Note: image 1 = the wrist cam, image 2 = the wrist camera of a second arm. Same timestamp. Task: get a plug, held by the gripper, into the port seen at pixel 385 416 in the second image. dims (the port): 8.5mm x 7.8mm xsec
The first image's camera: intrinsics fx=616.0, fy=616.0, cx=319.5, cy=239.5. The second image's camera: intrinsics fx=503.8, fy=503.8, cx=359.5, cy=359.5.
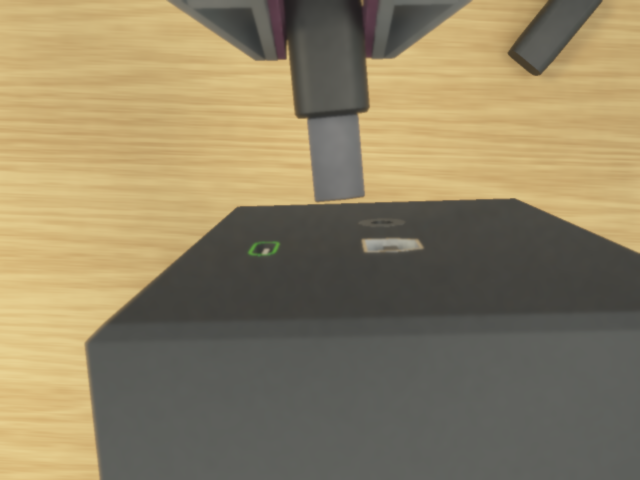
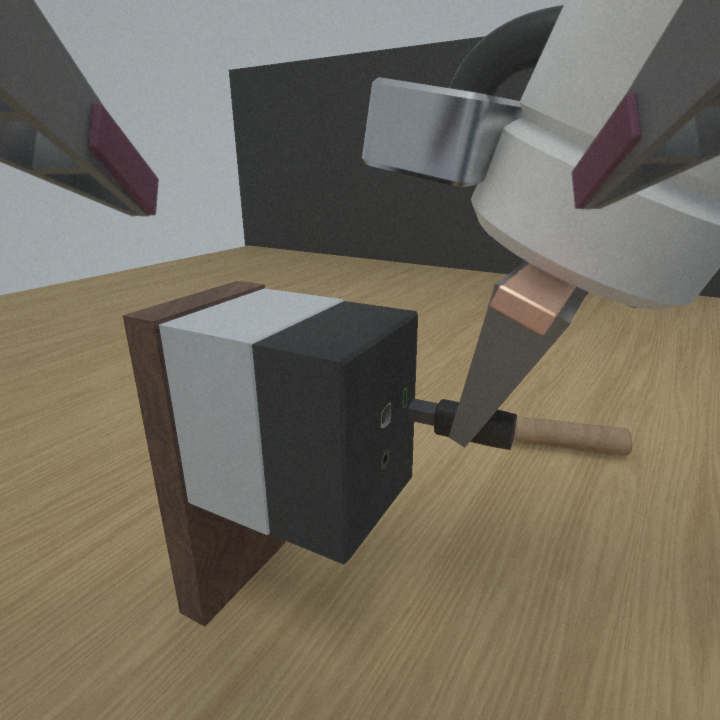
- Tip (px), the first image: (339, 197)
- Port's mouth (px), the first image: (391, 244)
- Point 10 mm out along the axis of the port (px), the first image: (391, 179)
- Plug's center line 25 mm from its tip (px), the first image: (324, 22)
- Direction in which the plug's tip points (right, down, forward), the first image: [0.09, 0.98, 0.18]
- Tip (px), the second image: (410, 410)
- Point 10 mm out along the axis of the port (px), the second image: (407, 421)
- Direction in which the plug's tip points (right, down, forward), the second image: [-0.91, -0.16, 0.39]
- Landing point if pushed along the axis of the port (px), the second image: (393, 406)
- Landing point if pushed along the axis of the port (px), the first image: (341, 247)
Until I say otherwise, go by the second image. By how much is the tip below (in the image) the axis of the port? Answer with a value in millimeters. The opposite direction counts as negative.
-4.8
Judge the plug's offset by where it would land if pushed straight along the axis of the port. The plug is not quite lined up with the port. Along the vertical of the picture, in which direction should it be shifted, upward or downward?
Downward
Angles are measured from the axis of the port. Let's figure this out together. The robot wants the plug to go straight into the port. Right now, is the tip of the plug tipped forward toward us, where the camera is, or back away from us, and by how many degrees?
Forward toward us, 3 degrees.
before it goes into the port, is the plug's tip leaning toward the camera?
yes
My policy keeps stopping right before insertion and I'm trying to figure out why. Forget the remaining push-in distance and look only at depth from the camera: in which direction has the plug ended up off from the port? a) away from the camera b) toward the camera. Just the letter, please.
a
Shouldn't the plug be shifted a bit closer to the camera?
Yes
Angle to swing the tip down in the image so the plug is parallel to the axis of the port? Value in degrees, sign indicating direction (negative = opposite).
-1
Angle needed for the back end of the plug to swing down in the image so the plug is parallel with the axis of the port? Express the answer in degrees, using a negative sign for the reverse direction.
1
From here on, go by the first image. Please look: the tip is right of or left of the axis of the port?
Left
